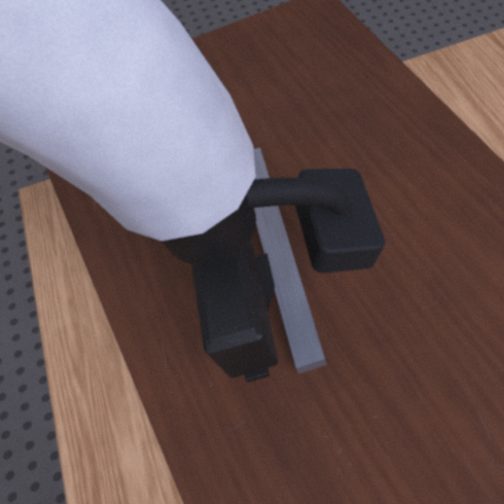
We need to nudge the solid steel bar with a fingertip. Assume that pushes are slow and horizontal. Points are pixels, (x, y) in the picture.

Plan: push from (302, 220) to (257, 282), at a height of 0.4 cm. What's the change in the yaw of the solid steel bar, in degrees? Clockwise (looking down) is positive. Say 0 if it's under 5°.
0
